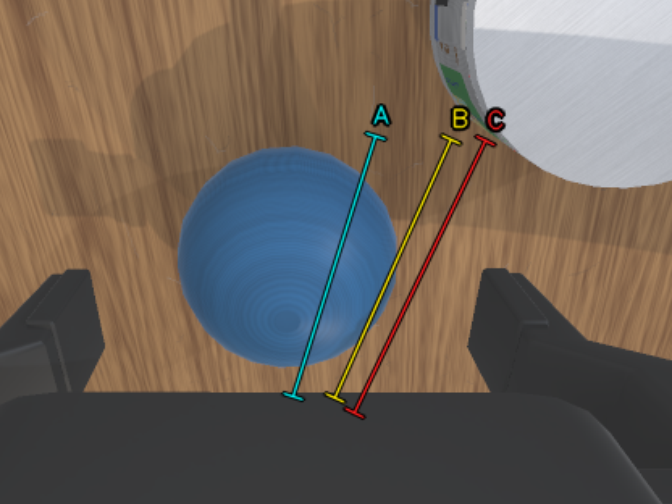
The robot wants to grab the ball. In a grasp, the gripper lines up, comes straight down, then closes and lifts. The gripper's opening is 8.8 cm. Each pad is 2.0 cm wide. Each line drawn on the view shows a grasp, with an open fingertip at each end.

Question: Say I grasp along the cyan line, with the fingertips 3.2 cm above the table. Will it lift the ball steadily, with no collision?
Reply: Yes.
